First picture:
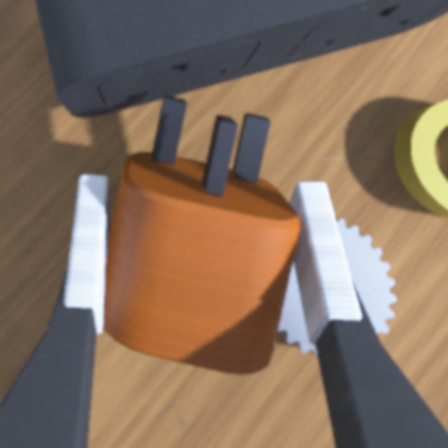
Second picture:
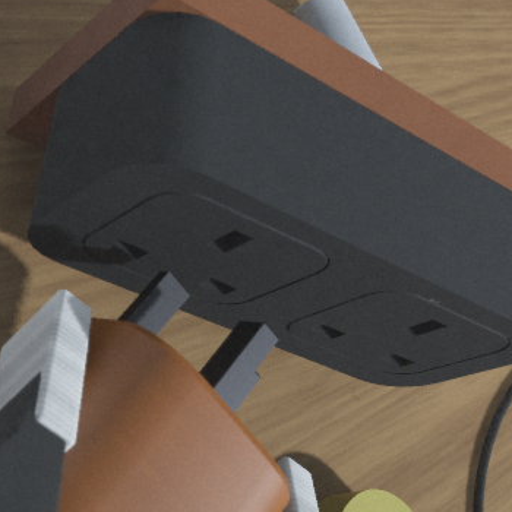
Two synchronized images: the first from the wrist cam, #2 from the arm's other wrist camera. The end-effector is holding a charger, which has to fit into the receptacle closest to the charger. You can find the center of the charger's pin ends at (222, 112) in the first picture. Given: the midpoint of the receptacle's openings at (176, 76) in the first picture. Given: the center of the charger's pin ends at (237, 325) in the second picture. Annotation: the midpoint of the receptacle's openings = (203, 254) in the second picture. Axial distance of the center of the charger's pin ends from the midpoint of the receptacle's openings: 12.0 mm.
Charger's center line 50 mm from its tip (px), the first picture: (179, 309)
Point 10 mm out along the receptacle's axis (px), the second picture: (200, 304)
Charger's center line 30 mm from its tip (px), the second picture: (131, 459)
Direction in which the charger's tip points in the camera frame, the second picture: [0.64, -0.61, 0.47]
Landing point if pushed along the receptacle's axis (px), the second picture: (240, 265)
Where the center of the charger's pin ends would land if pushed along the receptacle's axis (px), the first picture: (207, 67)

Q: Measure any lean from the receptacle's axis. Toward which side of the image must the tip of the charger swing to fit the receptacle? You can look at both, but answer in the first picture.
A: Left

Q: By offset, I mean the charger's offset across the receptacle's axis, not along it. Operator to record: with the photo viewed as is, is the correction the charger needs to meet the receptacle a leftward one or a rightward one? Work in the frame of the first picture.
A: Leftward

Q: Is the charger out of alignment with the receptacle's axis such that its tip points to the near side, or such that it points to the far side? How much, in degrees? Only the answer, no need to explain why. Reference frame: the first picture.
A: Near side, 17°

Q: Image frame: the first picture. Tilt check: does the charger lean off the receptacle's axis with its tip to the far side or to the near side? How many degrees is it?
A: Near side, 17°

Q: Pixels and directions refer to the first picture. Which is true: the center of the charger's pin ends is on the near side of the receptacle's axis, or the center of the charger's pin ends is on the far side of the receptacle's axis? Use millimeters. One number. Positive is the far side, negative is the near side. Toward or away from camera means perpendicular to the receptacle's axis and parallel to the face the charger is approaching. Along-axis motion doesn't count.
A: 0

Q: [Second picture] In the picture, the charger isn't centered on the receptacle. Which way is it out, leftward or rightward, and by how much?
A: Rightward, 7 mm

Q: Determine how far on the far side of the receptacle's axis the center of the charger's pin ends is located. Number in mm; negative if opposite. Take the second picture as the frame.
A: 4

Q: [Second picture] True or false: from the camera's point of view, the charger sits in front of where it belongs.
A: False
